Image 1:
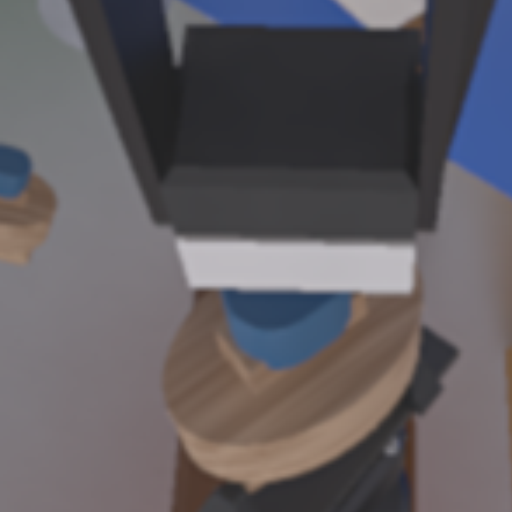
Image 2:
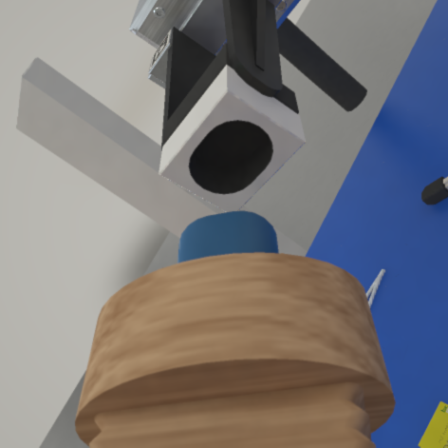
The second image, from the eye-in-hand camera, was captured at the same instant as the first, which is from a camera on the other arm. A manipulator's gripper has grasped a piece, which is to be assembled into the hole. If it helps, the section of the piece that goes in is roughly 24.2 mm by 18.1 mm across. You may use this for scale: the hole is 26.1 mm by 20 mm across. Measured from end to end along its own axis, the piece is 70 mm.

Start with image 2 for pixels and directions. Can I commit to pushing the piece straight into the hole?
No. Twist the piece 41 deg anticlockwise, as seen from its rear end. Move the piece 1.1 mm to the right and 5.5 mm nearer to the camera. Then guide it straight in.
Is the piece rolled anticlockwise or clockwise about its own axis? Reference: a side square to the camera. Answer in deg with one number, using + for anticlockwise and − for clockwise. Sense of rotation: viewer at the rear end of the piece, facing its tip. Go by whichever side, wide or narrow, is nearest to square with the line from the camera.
+12
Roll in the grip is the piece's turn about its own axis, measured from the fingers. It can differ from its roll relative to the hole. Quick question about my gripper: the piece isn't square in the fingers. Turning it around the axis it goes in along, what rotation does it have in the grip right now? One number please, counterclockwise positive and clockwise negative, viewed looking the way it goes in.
13°
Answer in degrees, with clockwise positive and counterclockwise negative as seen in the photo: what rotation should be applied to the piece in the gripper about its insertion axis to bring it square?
+13°
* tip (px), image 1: (285, 276)
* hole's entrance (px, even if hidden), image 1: (305, 213)
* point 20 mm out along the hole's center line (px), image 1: (311, 272)
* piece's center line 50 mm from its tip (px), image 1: (301, 381)
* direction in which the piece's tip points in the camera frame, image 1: [0.03, -0.45, -0.89]
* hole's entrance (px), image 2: (230, 159)
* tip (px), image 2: (227, 239)
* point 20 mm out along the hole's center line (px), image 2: (231, 204)
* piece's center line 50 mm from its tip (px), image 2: (230, 433)
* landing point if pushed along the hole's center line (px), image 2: (227, 175)
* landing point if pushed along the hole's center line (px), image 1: (274, 198)
